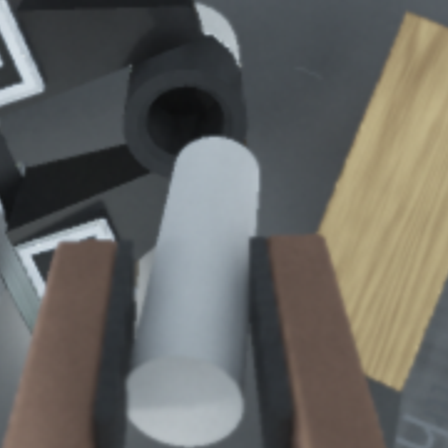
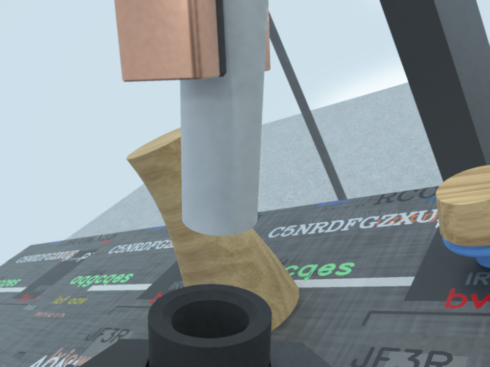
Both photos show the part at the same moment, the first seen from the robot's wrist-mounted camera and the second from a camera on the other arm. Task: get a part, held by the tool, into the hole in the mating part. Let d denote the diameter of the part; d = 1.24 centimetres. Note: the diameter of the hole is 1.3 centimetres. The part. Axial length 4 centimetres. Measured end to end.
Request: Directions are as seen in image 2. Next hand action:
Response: Swing the part's tail end 7° further from the camera, pivoting on its tip. Shift the part 1.3 mm to the left and 4.4 mm nearer to the camera. Then guide it straight in.
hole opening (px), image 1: (185, 125)
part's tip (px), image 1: (216, 173)
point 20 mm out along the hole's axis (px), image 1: (185, 196)
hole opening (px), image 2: (210, 311)
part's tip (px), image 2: (219, 217)
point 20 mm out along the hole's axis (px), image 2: (212, 195)
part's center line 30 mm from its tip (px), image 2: (222, 29)
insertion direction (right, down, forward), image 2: [-0.03, 0.97, 0.26]
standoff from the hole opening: 14.9 mm
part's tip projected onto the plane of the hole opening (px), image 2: (218, 298)
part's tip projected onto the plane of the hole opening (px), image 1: (213, 123)

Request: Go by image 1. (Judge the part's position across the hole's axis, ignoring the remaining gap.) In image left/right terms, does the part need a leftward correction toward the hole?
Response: Yes

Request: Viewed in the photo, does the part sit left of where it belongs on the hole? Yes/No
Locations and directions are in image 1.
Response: No
